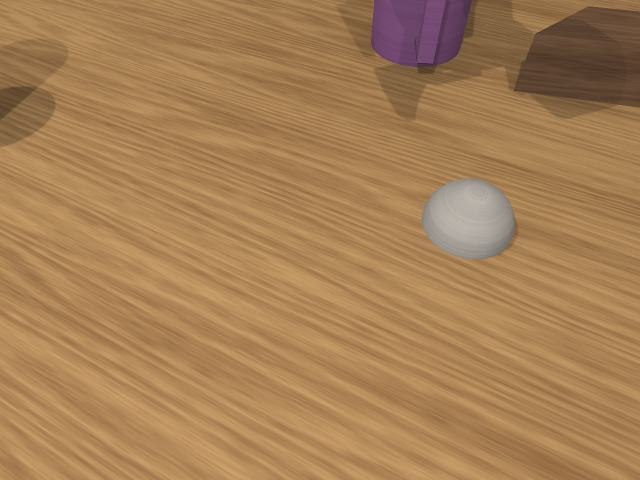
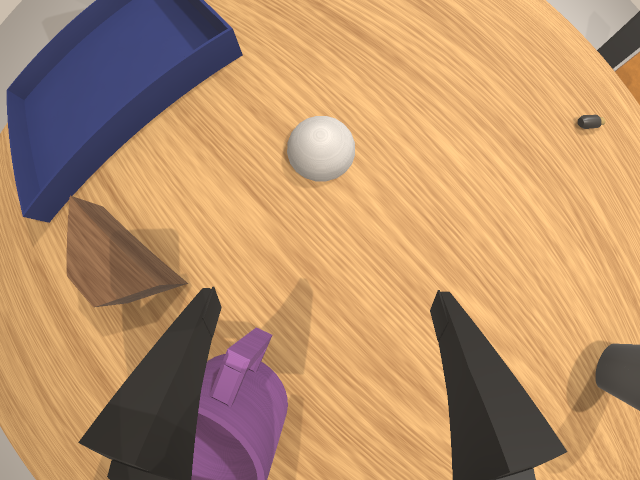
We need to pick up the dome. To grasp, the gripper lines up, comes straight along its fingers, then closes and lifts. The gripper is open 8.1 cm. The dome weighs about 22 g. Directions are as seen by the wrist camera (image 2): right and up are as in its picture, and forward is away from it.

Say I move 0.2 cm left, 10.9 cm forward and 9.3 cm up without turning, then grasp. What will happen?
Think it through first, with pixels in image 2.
Open fingertips: [265, 144] and [374, 145]
Their height above the table: 1.0 cm
Way in: clear.
The fingers overlap it by 1.9 cm from their tips.
Width at the pads: 4.9 cm
Once gripped, the pads press on it about 20° from head-on.
Weight: about 22 g
Center of mass: [321, 144]
The pads can hold that.
Answer: It's held firmly, and lifts cleanly.

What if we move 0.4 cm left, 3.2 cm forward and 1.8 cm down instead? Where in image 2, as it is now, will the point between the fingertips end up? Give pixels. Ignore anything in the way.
[315, 325]
